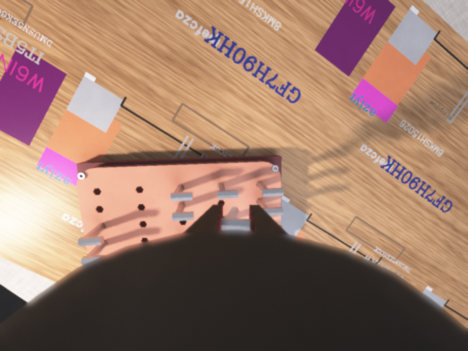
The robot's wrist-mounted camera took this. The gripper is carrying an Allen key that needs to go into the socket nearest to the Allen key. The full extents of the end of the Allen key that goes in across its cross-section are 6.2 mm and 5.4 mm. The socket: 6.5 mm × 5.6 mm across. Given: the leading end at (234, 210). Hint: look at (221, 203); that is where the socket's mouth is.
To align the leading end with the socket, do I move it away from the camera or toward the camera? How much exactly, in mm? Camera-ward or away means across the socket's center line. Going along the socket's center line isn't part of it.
6.2 mm away
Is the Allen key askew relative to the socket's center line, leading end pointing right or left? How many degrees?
10 deg right
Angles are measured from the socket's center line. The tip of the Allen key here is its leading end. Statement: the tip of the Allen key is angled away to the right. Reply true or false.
true
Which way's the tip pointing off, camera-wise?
Away from the camera.
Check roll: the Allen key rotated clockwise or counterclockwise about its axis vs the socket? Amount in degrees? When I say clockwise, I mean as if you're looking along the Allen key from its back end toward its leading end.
Hard to tell from this view: probably between 27 deg clockwise and 6 deg counterclockwise. I'd look again from closer, or from another side.
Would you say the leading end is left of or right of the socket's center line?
Right
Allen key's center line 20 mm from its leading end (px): (230, 217)
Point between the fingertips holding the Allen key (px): (236, 214)
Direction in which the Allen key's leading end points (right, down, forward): [0.12, -0.05, 0.99]
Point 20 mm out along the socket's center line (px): (222, 211)
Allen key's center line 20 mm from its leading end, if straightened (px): (238, 222)
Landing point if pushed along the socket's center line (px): (230, 194)
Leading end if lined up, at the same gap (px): (223, 222)
